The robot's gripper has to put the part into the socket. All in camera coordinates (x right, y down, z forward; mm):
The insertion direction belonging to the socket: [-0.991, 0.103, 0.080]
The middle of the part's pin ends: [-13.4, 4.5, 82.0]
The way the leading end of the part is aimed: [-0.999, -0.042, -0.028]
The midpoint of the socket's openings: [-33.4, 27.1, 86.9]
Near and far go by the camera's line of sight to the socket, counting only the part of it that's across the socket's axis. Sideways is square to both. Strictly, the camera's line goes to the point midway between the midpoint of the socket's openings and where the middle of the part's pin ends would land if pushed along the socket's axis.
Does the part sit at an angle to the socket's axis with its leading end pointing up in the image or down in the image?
up
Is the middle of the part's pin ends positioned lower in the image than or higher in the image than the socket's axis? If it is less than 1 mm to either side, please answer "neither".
higher
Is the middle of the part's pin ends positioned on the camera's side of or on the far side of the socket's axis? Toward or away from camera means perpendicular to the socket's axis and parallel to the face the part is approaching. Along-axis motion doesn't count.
camera's side
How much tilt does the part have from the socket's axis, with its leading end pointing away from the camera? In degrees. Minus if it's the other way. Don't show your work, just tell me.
-8
